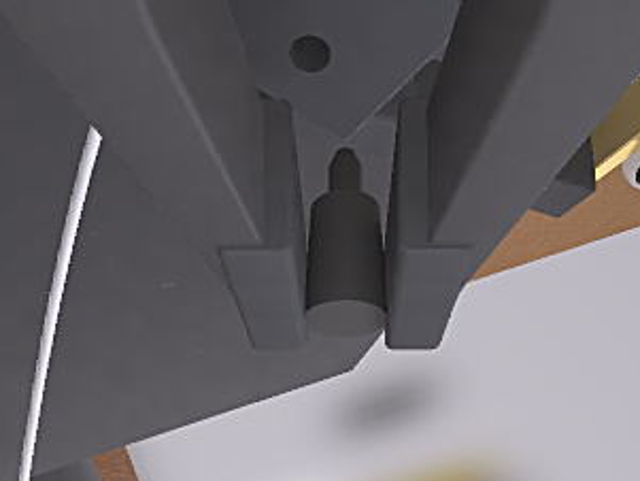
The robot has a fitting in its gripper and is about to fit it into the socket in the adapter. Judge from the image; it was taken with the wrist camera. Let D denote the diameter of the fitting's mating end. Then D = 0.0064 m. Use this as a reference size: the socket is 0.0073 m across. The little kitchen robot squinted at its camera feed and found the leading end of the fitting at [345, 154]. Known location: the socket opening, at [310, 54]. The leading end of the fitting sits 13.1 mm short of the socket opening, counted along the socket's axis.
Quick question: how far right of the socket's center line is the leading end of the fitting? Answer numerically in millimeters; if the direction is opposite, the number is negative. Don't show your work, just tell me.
+6
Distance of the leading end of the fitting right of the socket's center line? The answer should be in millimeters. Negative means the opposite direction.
+6
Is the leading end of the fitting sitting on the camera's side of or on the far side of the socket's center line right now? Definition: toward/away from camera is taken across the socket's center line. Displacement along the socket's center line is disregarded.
far side
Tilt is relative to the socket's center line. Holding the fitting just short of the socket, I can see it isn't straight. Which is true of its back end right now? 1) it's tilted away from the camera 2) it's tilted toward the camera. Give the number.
1
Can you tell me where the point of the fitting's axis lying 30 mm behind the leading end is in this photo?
[345, 316]
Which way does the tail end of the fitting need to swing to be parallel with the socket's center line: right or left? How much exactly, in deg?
0°
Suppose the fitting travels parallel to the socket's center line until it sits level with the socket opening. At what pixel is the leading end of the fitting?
[345, 86]
